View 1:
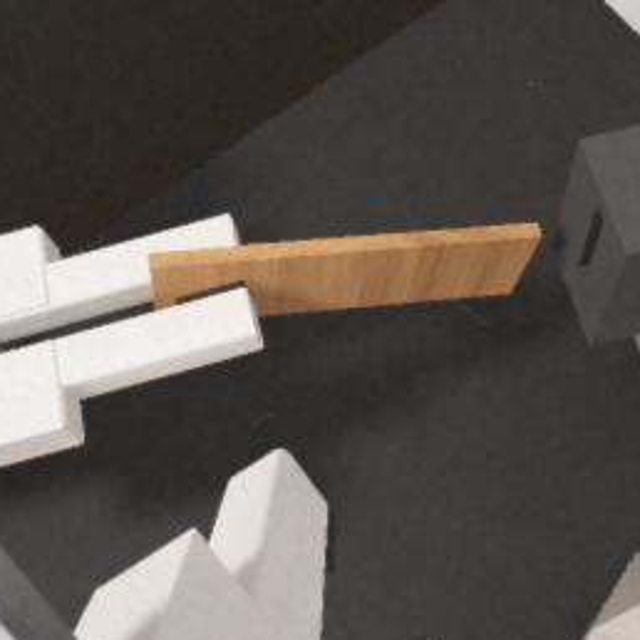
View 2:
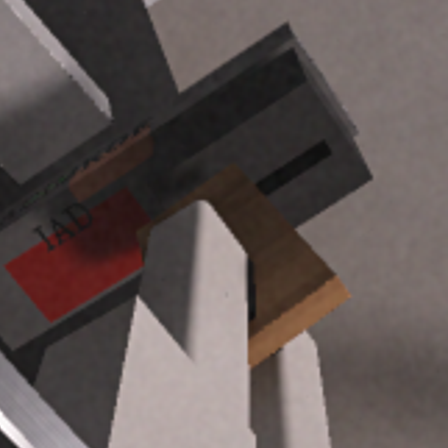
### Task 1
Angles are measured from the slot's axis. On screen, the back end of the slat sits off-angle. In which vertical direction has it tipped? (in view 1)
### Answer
Up
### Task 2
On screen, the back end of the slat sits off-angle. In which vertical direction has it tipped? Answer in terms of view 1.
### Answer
Up
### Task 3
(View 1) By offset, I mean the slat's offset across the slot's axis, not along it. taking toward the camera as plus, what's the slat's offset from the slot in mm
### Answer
-23.1 mm
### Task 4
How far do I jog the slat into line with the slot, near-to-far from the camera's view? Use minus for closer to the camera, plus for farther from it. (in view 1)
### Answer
-23.1 mm
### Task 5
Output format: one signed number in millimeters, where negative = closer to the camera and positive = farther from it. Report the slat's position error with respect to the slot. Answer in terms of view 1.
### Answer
23.1
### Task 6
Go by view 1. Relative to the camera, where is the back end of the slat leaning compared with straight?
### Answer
Toward the camera
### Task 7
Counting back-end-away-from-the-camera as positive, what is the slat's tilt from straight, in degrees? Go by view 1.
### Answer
-8.2 degrees
